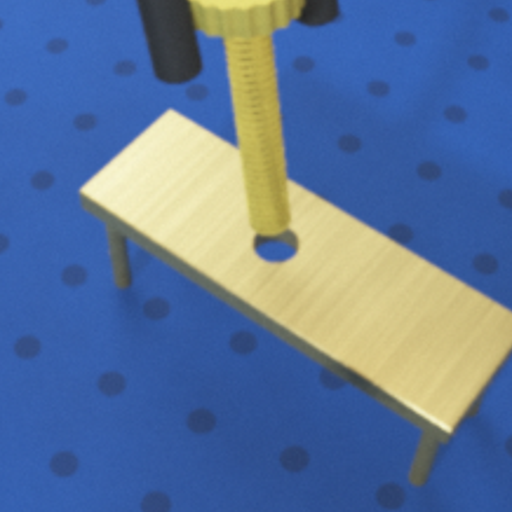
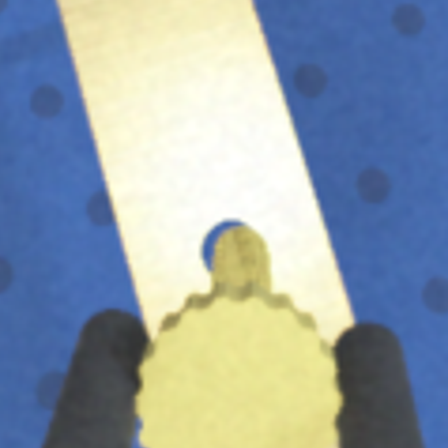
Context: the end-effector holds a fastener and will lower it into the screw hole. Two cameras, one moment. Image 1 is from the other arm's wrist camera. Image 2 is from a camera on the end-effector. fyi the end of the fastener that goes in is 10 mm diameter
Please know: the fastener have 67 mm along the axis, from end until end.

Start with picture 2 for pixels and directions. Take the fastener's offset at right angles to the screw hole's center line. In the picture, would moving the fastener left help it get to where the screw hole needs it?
Yes
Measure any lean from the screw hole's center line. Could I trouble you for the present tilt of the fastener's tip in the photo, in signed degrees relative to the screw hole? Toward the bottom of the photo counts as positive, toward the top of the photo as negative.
-11°
